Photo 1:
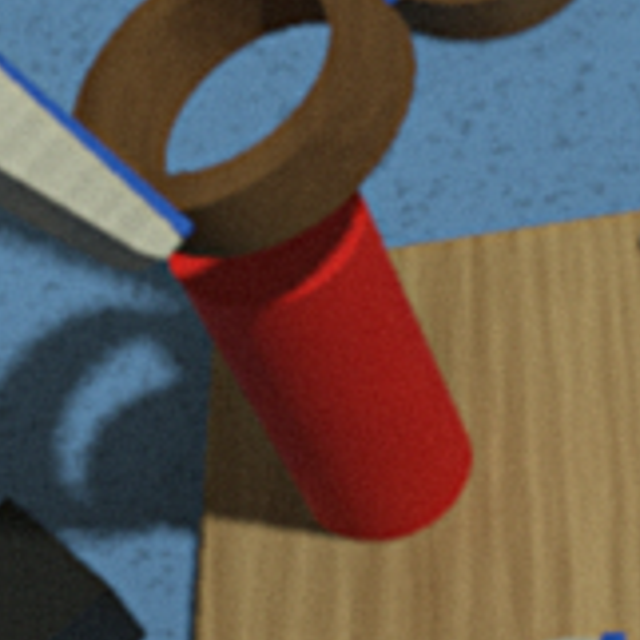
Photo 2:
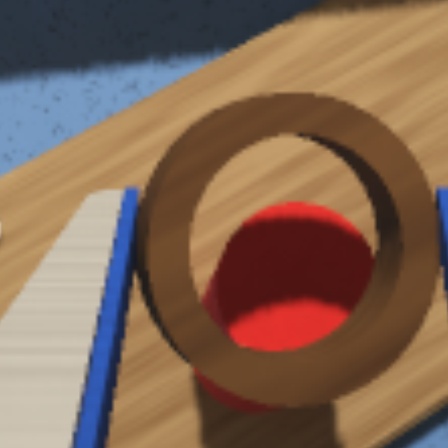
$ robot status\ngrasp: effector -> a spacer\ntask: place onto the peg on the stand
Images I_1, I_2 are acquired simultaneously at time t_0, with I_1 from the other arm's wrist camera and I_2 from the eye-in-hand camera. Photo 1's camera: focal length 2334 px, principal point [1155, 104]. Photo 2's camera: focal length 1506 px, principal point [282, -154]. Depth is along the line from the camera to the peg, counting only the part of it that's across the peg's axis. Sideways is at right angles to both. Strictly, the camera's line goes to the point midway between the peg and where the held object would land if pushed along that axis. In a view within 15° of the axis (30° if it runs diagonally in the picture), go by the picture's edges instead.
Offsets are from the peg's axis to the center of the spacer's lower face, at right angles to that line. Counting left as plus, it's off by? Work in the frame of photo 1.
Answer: -4.2 mm
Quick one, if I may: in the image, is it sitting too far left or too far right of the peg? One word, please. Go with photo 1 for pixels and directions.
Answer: right
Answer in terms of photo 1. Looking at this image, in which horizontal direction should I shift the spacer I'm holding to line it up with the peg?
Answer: To the left.
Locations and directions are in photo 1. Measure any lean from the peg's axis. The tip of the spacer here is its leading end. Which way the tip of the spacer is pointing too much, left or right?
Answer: It points too much to the right.
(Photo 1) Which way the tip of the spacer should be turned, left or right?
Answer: It should be turned to the left.
